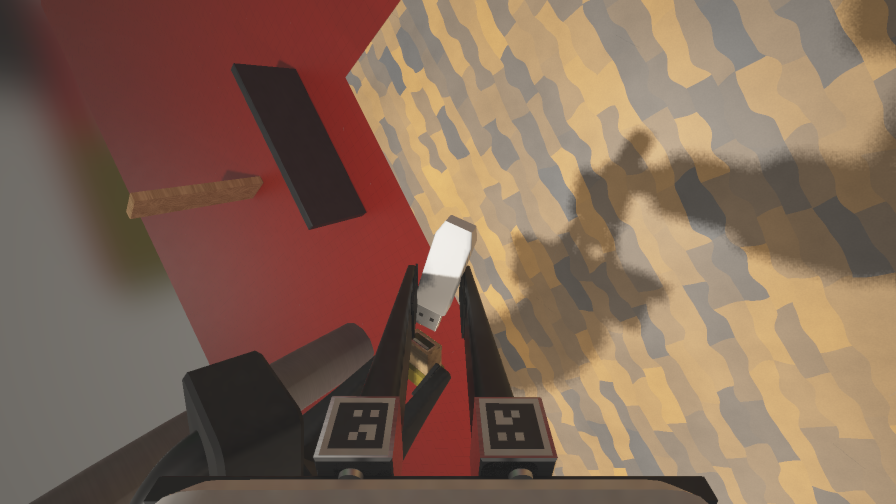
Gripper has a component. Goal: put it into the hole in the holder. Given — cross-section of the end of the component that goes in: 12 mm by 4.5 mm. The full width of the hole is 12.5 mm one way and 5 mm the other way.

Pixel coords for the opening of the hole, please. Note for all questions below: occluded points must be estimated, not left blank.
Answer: (422, 341)
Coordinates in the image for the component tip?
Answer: (424, 323)
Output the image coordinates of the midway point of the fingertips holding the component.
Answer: (438, 279)
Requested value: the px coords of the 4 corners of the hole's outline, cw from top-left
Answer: (409, 337), (417, 332), (435, 345), (427, 350)
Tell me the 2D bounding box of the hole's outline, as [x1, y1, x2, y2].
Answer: [409, 332, 435, 350]
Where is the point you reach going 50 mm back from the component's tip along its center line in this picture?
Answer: (458, 231)
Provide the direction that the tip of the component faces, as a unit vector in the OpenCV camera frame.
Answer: [-0.29, 0.79, 0.54]
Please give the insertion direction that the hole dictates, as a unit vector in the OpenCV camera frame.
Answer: [-0.02, 0.87, 0.49]
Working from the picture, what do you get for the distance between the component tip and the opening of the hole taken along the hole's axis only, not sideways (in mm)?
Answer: 11 mm
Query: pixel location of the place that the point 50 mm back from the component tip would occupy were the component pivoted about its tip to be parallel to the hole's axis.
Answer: (424, 222)
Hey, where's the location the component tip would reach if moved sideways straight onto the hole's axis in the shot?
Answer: (421, 322)
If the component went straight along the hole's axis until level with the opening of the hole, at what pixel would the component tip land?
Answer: (425, 342)
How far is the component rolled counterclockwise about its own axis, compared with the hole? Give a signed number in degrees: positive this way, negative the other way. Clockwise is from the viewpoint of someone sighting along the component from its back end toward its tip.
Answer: 24.6
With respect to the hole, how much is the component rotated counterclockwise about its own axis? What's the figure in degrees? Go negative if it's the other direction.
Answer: 24.6
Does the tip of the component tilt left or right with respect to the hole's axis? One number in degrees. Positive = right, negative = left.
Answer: -15.0
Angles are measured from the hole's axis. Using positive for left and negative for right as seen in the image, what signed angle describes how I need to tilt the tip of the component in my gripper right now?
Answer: -15.0°
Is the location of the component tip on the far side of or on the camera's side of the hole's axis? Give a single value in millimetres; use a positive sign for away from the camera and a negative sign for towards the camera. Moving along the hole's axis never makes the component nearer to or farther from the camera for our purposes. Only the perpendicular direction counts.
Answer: -1
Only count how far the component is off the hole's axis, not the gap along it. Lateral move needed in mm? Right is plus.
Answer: -1 mm
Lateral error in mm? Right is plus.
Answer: 1 mm
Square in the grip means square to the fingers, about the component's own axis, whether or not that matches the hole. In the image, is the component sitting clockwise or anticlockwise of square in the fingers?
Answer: clockwise
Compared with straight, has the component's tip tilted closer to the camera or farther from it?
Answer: Farther from the camera.
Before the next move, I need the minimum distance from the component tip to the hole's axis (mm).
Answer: 2 mm
